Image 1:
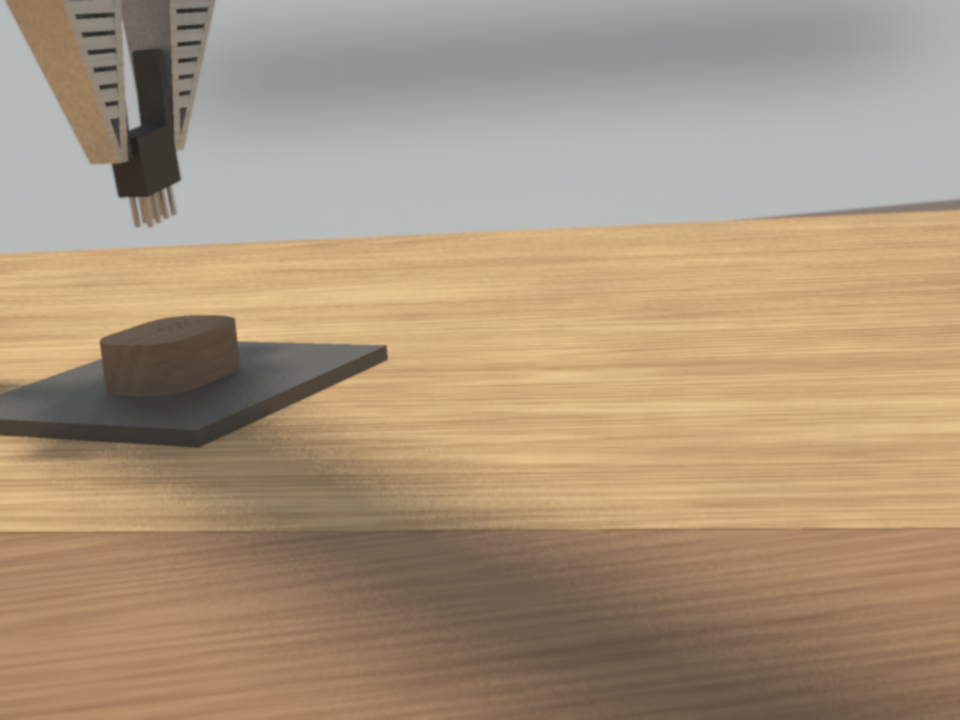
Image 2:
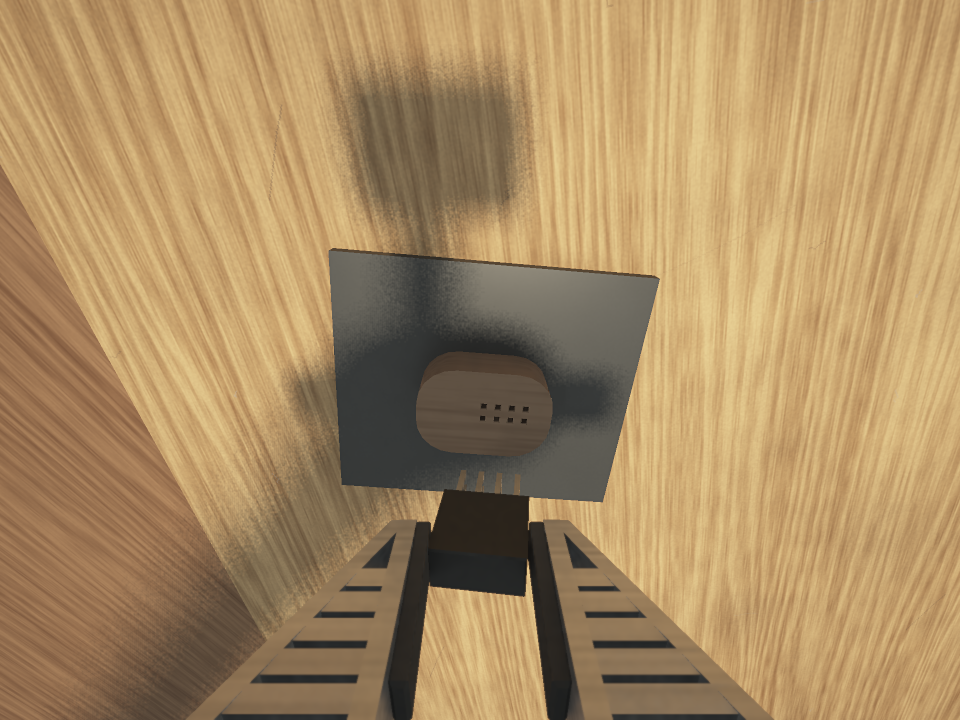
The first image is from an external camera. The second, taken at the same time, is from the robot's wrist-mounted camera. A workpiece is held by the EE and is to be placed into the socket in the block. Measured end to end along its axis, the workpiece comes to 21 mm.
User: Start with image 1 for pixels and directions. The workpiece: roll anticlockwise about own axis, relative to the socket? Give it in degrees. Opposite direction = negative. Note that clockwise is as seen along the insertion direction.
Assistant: 4.8
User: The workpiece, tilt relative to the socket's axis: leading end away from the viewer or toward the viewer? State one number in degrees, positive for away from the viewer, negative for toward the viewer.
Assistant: 5.9
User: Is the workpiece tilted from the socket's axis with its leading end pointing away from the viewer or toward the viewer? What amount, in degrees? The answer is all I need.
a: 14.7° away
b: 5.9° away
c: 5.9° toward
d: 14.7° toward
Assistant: b
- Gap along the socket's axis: 25.7 mm
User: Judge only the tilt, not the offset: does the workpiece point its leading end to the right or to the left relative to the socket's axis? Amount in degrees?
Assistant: Right, 3.8°
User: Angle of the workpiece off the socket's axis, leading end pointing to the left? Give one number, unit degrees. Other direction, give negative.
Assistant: -3.8
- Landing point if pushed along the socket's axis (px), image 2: [488, 413]
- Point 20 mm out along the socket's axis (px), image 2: [509, 463]
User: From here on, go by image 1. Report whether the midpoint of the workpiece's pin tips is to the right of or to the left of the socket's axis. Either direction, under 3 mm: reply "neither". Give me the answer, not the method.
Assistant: neither
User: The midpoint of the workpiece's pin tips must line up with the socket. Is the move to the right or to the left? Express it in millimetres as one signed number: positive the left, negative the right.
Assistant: -2.3
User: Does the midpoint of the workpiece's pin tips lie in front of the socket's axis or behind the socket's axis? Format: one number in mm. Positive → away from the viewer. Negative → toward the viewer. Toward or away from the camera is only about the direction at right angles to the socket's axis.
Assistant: -3.3
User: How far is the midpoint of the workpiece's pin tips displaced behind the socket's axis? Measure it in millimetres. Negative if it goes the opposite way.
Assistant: -3.3
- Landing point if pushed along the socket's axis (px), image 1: [168, 328]
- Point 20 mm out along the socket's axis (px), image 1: [168, 242]
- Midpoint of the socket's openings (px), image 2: [504, 414]
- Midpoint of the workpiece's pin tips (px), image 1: [156, 220]
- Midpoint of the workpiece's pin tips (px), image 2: [490, 481]
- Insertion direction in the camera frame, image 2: [0.00, -0.40, 0.92]
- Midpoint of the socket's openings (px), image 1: [178, 325]
